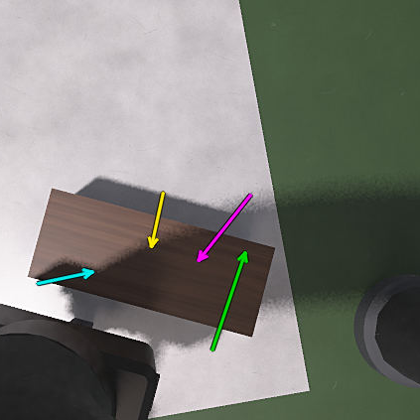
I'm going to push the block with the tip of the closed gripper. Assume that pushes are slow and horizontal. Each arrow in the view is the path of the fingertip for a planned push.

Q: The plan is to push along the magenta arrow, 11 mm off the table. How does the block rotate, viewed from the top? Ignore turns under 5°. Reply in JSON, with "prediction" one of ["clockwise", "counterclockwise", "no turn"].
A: {"prediction": "clockwise"}
